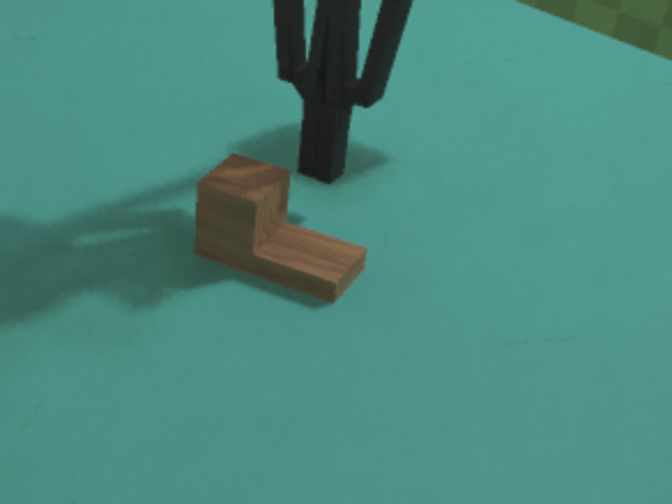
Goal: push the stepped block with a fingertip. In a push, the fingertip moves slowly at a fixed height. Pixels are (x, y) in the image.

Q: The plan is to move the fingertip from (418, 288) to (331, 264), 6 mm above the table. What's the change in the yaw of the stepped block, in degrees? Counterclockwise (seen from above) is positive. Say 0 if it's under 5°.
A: 0
